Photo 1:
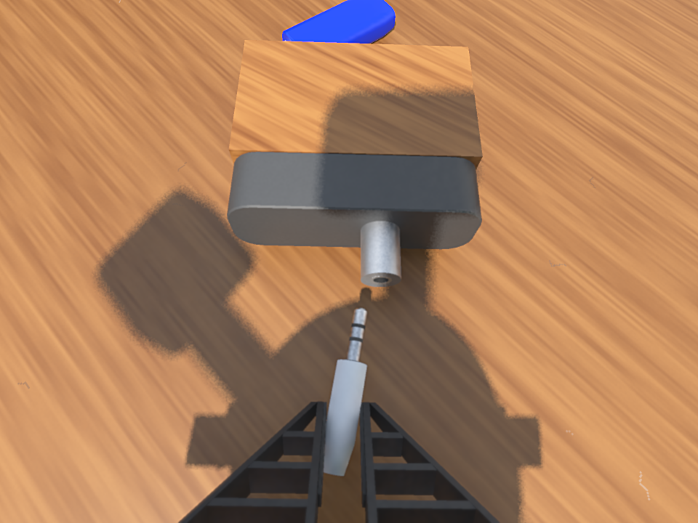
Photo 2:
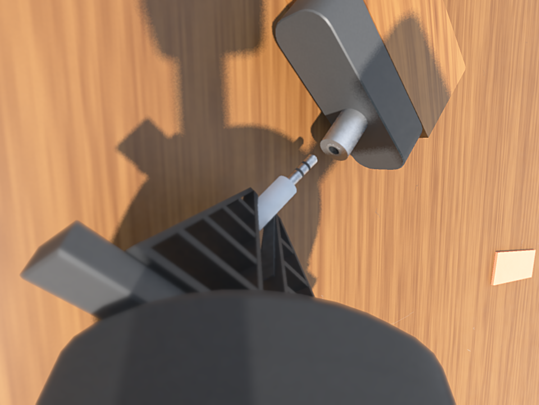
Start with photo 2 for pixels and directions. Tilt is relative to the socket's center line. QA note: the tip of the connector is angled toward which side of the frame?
Right
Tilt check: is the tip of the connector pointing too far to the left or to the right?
right
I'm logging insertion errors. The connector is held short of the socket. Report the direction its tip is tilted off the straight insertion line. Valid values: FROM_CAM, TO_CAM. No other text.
FROM_CAM
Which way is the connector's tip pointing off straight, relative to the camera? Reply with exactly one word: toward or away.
away
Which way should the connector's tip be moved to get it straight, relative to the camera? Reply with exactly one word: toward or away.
toward
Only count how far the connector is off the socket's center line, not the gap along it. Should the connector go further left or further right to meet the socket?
right
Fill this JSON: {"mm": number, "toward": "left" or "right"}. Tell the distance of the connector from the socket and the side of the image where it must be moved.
{"mm": 4.3, "toward": "right"}
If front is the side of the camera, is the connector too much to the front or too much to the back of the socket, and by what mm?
Too much to the front, 3.0 mm.
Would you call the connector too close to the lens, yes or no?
Yes
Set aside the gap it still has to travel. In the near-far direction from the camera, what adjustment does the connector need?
Move it farther from the camera.
